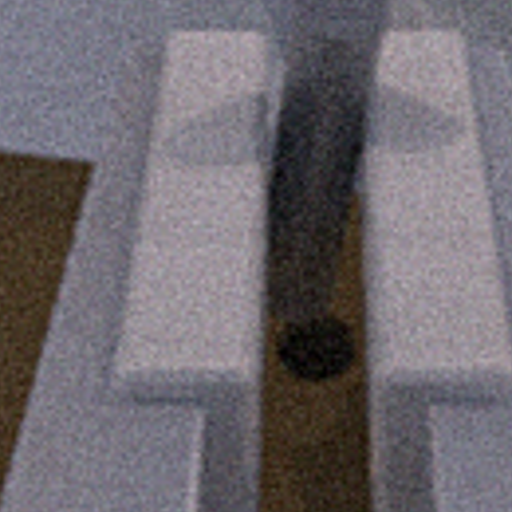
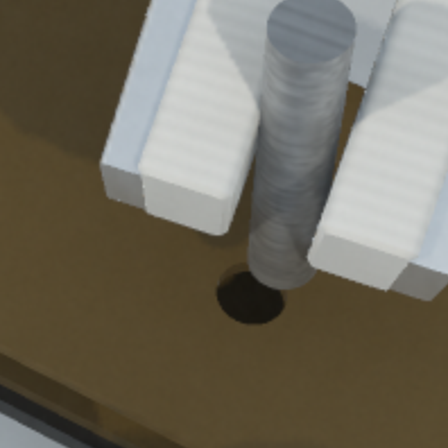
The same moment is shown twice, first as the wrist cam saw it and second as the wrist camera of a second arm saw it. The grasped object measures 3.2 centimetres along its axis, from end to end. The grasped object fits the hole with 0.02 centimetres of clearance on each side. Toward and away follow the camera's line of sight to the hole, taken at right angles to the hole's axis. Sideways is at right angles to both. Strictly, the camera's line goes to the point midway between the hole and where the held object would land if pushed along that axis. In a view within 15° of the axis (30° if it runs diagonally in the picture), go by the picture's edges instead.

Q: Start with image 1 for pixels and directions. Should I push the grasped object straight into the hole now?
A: Not yet. Swing the grasped object's top 6 degrees left, pivoting on its leading end. Move the grasped object 2 mm right. Then push it straight in.
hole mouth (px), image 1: (316, 346)
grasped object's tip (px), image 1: (294, 288)
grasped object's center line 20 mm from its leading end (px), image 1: (322, 121)
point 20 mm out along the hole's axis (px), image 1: (316, 191)
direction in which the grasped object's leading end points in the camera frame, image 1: [-0.10, 0.72, 0.69]
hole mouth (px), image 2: (251, 293)
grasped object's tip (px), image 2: (283, 258)
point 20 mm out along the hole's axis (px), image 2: (287, 179)
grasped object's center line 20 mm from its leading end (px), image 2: (299, 125)
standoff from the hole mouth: 8 mm
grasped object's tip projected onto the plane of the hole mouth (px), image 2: (269, 299)
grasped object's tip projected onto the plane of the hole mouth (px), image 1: (295, 346)
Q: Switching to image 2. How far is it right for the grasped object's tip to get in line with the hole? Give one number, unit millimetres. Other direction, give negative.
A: -2
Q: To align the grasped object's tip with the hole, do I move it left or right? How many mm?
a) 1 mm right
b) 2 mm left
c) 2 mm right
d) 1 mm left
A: b
